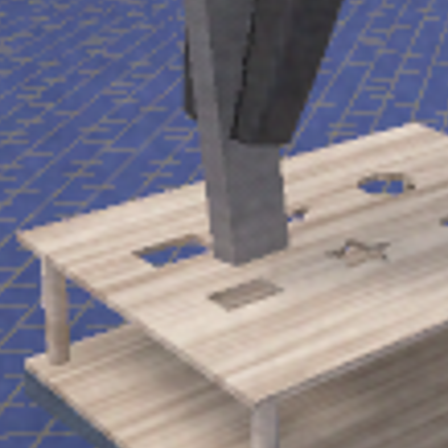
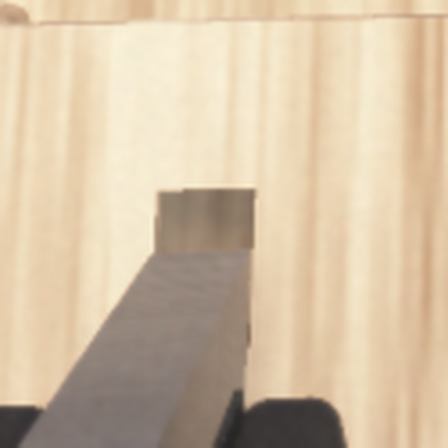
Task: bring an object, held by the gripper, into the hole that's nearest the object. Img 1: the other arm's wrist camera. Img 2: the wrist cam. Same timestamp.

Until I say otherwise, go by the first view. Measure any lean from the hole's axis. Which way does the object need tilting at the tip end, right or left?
Left
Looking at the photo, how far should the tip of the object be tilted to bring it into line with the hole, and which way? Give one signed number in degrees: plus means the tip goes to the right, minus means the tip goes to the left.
-4.7°
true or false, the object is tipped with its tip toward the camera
true
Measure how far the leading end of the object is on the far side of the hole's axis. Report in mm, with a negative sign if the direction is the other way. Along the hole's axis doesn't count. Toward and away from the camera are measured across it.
+3.0
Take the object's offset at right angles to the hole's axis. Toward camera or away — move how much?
3.0 mm toward the camera.
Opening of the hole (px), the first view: (245, 293)
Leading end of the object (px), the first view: (252, 252)
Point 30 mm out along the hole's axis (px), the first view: (242, 159)
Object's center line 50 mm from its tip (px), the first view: (226, 21)
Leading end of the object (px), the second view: (196, 334)
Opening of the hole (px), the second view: (202, 268)
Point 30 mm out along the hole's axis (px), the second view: (88, 408)
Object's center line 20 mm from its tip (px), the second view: (150, 426)
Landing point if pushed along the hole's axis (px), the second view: (220, 301)
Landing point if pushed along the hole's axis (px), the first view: (252, 286)
